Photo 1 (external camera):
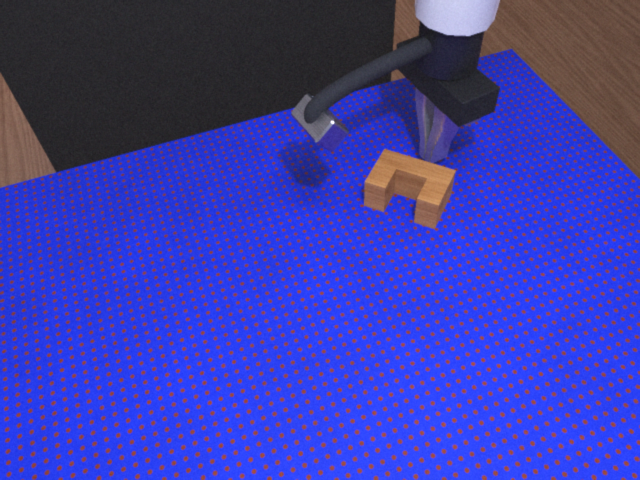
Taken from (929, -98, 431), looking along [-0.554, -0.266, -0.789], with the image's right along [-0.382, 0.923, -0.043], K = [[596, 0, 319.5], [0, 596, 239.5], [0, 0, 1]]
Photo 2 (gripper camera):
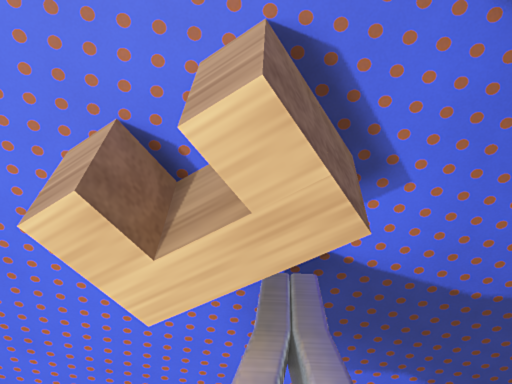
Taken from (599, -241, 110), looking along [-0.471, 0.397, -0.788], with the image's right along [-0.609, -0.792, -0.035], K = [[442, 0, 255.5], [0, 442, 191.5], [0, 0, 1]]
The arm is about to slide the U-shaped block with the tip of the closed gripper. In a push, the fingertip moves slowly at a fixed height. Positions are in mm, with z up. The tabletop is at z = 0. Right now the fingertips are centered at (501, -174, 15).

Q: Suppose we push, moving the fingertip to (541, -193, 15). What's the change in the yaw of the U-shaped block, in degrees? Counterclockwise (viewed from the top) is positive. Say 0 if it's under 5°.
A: 21

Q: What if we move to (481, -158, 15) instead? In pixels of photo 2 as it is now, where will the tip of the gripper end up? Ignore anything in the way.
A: (283, 340)

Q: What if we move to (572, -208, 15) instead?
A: (231, 76)

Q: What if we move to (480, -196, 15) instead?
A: (376, 305)
